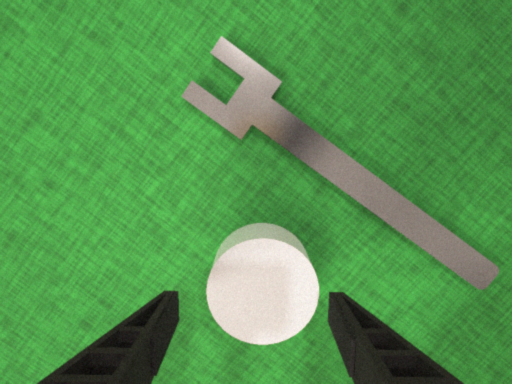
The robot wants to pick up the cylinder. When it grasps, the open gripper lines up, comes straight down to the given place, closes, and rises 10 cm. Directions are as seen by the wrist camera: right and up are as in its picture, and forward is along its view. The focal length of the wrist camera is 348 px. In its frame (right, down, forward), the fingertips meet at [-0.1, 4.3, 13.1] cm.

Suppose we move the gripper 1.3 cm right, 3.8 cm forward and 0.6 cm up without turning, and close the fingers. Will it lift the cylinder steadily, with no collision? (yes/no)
no

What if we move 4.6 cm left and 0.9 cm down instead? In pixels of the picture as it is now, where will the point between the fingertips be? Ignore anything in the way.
[130, 329]

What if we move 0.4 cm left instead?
[243, 306]

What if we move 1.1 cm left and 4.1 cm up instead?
[224, 197]
